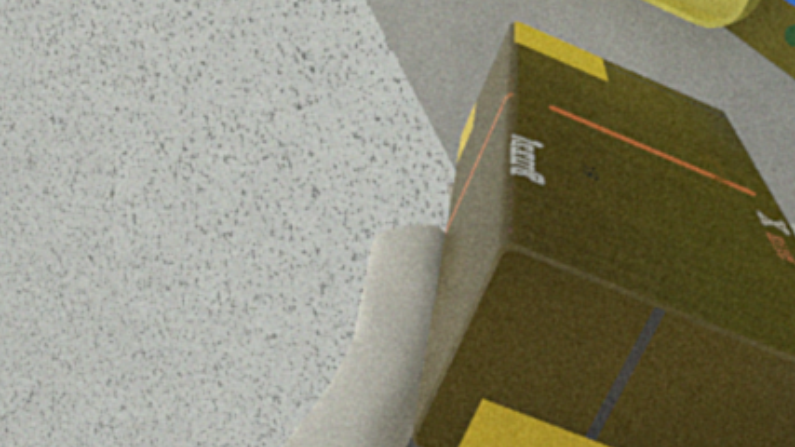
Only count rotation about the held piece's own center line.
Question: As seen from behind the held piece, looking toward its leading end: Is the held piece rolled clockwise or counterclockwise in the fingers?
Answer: clockwise
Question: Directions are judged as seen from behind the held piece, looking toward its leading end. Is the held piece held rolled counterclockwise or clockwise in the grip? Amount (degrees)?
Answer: 24° clockwise
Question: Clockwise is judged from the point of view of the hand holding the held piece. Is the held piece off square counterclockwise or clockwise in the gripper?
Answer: clockwise
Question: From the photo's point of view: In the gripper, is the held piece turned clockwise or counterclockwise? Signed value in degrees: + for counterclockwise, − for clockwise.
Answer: -24
